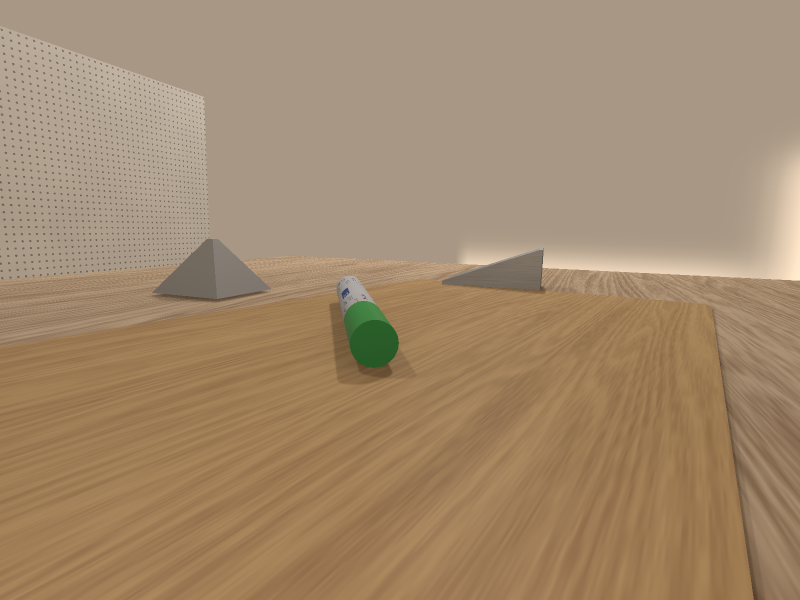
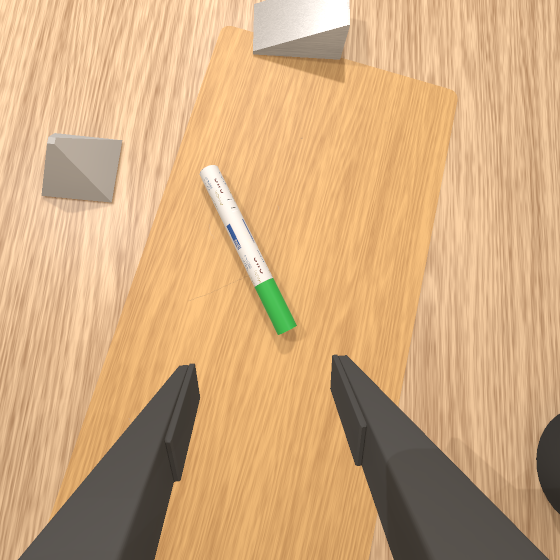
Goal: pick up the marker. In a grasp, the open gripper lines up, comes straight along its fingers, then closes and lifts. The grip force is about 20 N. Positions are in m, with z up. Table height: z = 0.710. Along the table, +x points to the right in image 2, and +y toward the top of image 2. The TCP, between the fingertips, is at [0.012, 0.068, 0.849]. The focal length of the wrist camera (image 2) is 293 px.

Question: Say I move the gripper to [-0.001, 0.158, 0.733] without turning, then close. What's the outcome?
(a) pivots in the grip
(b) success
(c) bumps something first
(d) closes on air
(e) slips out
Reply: d

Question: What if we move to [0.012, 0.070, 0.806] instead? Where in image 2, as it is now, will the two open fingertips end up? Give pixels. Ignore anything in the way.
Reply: [219, 356] and [308, 350]

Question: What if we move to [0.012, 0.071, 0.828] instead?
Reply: [210, 361] and [318, 354]

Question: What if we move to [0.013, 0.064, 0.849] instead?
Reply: [202, 394] and [335, 385]

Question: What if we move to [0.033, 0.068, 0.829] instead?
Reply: [268, 368] and [374, 362]

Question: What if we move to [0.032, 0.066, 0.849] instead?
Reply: [263, 386] and [393, 377]

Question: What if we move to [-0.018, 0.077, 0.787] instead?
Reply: [163, 337] and [243, 332]

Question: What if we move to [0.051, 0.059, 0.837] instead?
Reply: [321, 398] and [434, 390]

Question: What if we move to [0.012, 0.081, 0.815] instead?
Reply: [217, 331] and [311, 326]
